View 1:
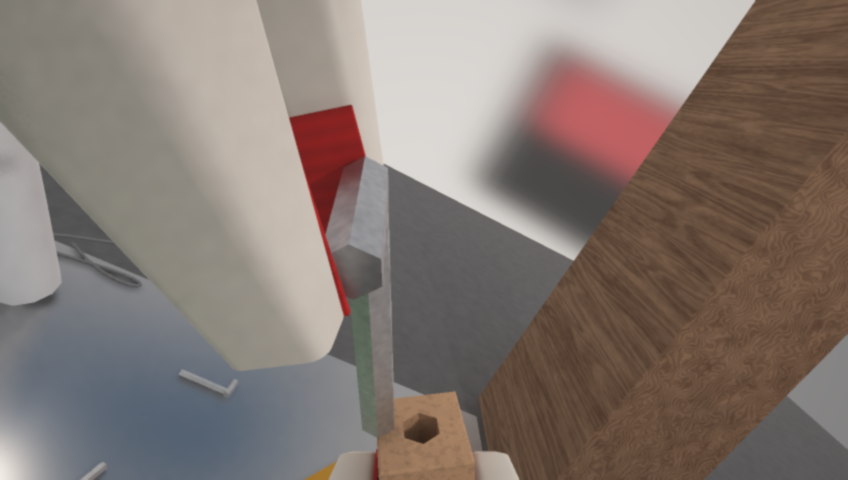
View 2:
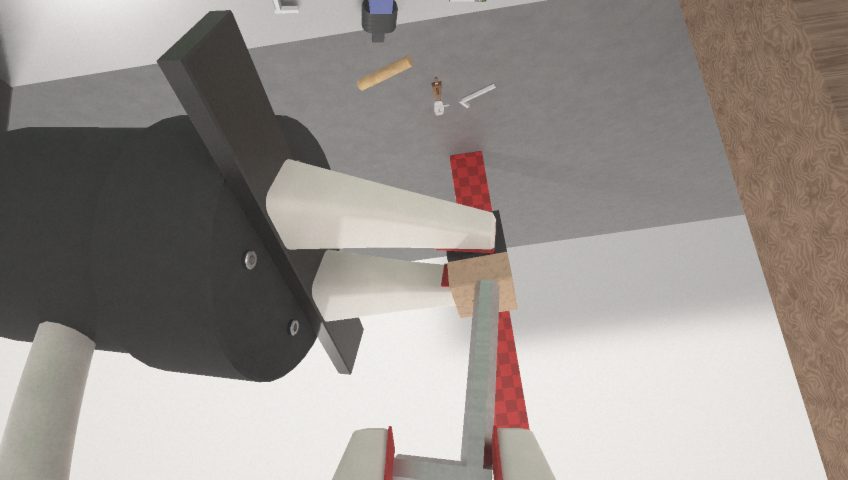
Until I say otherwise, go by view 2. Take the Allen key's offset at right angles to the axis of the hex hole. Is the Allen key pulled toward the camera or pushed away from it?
pulled
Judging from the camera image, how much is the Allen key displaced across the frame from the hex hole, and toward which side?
1.2 mm toward the right
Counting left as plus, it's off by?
-1.2 mm
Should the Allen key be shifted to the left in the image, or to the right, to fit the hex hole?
It should be shifted to the left.
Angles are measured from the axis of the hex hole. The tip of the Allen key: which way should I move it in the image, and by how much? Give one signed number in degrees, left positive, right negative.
10°
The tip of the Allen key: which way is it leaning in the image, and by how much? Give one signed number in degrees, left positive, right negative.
-10°
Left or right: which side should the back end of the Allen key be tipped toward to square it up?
Right
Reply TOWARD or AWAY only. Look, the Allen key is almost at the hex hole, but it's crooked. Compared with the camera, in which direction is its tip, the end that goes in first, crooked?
TOWARD
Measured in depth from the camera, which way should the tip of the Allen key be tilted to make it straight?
Away from the camera
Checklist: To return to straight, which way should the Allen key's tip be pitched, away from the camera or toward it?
The tip should be pitched 2° away from the camera.
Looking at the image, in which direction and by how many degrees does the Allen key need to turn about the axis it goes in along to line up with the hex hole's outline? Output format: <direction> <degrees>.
counterclockwise 6
